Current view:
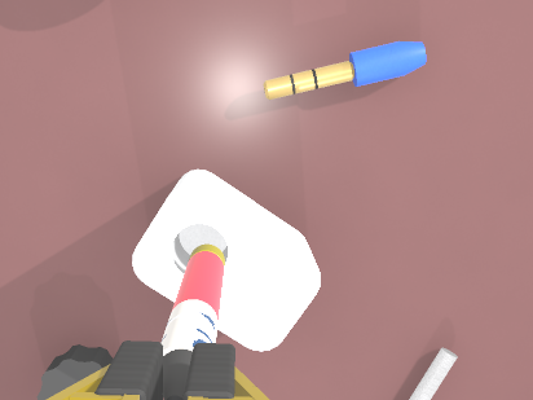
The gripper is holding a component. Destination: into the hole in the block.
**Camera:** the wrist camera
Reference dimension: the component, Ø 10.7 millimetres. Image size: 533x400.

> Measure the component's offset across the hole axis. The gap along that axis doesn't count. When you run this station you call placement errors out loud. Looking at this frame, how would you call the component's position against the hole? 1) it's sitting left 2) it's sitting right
2
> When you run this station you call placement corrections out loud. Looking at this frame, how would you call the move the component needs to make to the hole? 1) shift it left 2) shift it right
1
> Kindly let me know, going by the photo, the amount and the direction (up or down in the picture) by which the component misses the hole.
Down, 2.5 mm
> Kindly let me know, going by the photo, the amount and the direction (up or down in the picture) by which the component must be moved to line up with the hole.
Up, 2.5 mm
